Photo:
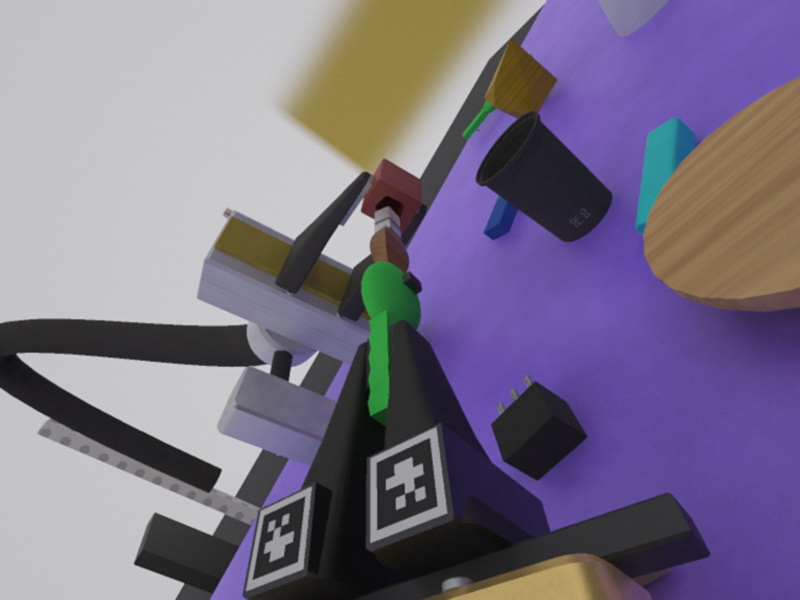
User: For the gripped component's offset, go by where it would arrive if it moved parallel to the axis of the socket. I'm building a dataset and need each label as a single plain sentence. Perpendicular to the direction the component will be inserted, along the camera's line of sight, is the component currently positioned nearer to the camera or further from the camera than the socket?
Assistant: It is positioned further from the camera.
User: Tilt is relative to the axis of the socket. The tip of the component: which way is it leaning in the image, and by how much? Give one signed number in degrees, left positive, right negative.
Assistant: 5°
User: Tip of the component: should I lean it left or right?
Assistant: Right.
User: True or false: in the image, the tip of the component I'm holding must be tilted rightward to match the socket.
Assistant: True
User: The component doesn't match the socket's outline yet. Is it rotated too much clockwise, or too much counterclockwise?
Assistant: It's rotated too much clockwise.
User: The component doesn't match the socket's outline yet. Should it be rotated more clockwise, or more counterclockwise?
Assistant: It should be rotated more counterclockwise.
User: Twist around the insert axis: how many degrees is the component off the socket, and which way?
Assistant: 22°, clockwise
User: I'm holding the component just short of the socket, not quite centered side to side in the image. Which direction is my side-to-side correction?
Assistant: Rightward.
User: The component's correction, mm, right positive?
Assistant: 0.7 mm
